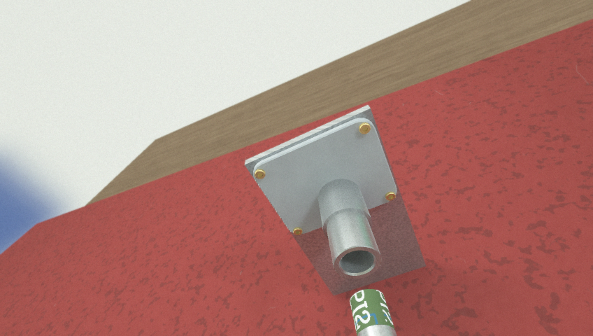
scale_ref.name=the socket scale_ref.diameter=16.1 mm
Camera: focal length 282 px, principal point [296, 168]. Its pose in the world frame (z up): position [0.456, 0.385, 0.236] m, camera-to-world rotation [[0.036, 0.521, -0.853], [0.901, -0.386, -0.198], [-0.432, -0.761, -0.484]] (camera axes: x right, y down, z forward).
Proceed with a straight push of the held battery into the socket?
Yes. It's lined up and straight, so guide it straight in.
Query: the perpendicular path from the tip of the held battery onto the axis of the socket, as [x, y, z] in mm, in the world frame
[0.0, 0.3, 0.5]
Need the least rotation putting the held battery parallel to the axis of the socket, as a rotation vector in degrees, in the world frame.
[0, 0, 0]
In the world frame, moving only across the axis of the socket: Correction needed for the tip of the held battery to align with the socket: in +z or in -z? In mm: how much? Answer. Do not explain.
+z, 1 mm
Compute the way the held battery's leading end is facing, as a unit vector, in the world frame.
[-1.00, 0.00, 0.00]
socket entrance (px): [357, 263]
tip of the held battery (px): [366, 298]
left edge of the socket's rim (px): [340, 267]
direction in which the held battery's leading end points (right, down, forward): [-0.04, -0.52, 0.85]
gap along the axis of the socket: 18 mm
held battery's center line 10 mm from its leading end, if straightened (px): [373, 322]
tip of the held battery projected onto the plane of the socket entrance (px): [357, 264]
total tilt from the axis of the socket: 0 deg
